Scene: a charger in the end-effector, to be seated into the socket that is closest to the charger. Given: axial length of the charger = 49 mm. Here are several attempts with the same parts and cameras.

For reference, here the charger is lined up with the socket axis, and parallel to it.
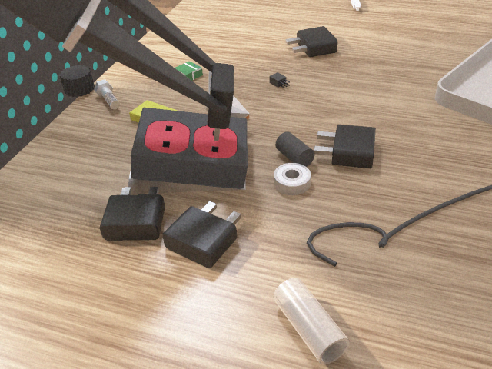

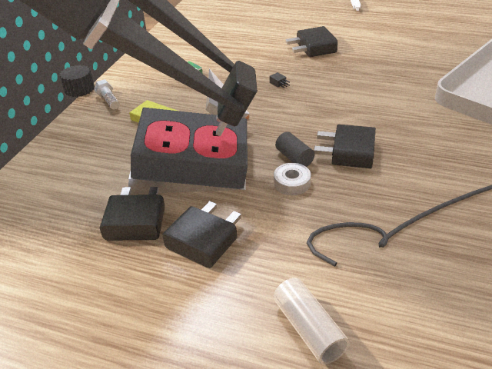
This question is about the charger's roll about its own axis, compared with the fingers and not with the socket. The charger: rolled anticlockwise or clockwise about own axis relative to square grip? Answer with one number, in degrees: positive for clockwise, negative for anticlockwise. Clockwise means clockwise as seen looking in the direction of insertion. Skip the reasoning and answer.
1

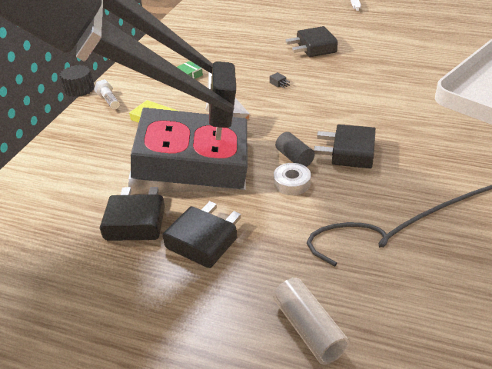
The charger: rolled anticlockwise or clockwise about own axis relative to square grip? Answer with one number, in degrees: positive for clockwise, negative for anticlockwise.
8

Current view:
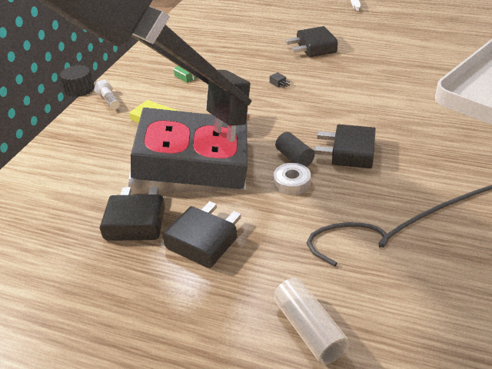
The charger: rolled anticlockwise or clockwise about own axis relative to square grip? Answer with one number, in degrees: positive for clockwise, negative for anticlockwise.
4

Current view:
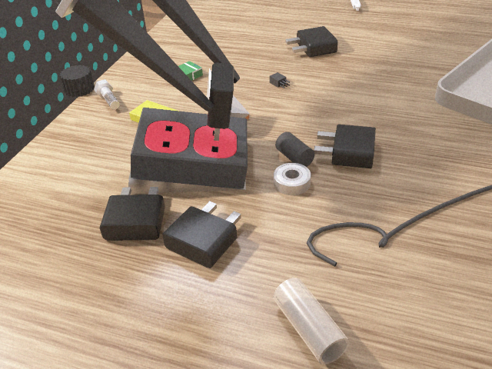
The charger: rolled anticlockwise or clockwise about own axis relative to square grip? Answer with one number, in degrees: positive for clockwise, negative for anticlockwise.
-23

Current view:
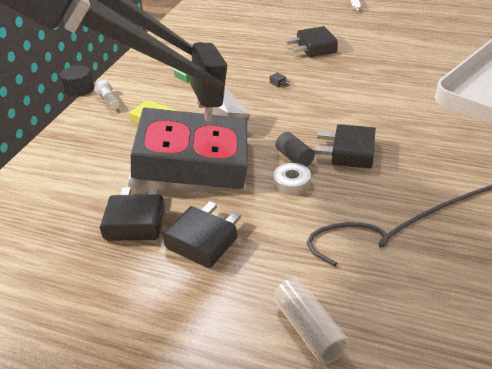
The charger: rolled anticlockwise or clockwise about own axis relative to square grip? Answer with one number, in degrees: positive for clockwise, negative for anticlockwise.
-1

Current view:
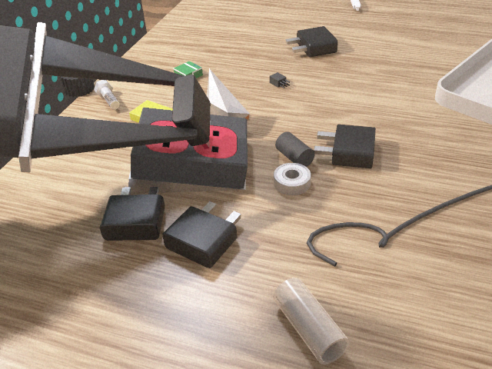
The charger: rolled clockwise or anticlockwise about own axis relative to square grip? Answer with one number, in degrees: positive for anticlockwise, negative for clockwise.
-5
